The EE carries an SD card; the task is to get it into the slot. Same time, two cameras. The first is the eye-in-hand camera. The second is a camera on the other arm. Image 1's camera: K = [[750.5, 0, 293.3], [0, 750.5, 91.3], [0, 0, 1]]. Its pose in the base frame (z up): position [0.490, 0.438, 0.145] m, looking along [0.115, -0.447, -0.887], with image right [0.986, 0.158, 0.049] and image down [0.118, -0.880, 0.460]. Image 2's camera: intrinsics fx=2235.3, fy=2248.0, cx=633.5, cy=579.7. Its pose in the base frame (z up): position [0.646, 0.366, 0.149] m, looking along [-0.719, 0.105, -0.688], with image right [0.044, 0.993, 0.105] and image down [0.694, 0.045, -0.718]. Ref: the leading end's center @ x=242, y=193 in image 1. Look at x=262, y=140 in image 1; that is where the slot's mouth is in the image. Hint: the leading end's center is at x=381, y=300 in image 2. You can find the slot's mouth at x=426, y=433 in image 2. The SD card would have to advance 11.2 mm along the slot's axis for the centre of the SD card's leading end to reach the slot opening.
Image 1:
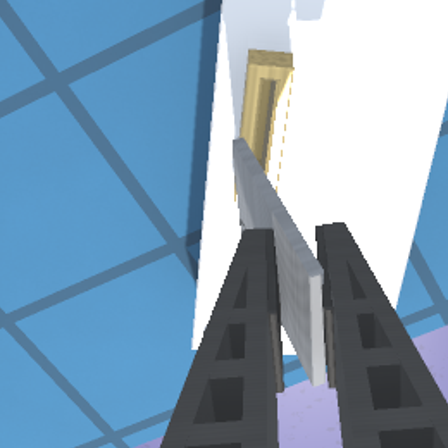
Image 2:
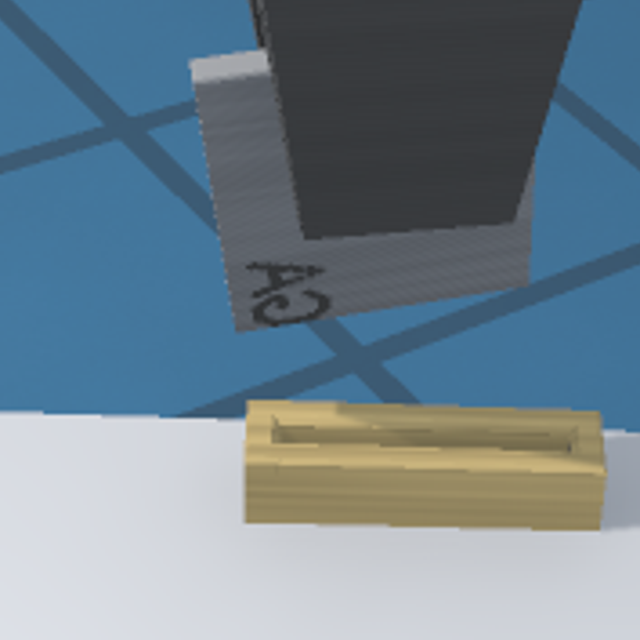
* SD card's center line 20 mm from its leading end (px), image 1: x=286, y=273
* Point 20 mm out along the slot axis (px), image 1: x=263, y=205
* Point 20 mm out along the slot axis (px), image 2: x=437, y=235
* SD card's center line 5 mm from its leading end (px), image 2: x=379, y=265
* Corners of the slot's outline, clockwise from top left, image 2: x=280, y=419, x=570, y=428, x=571, y=447, x=279, y=438
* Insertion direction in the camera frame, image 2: [-0.11, 0.72, 0.69]
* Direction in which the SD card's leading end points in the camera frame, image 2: [-0.07, 0.43, 0.90]
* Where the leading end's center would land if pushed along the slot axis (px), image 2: x=378, y=407
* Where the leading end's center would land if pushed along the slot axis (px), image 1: x=242, y=158

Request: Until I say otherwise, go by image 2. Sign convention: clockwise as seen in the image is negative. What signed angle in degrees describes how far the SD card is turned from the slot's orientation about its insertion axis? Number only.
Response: 11

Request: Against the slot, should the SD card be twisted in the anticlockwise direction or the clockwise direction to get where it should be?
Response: clockwise

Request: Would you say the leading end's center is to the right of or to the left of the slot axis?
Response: Left

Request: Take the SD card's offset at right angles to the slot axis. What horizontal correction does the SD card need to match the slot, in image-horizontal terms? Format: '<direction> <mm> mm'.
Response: right 4.2 mm

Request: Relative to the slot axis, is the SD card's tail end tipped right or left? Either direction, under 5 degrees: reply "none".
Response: none

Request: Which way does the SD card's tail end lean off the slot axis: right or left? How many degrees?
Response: 3 degrees left

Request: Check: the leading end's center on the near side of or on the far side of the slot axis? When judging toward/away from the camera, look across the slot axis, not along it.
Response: Far side

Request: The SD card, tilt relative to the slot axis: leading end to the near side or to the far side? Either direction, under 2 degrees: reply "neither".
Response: Far side

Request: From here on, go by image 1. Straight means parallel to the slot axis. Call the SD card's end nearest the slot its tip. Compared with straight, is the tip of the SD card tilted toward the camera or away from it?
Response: The tip is tilted 6° toward the camera.

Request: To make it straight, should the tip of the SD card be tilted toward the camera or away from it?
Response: The tip should be tilted 6° away from the camera.

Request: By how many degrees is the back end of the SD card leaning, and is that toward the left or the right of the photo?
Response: 20°, toward the right.

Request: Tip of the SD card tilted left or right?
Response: Left

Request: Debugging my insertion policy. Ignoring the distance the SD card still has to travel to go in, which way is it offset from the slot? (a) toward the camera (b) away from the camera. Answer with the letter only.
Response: b

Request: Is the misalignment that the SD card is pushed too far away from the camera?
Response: Yes
